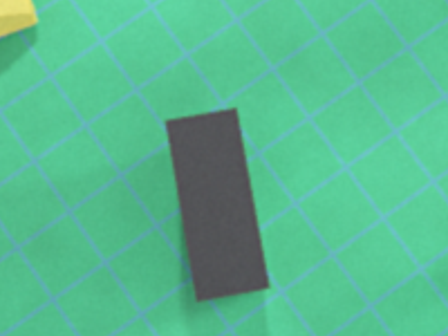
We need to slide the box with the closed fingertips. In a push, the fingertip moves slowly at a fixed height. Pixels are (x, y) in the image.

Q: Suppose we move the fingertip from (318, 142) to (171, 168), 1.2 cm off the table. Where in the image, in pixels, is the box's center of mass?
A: (218, 211)

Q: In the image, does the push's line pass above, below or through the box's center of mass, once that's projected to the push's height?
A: Above it

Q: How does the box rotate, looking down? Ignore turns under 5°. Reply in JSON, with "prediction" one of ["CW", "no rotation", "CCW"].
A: {"prediction": "CCW"}
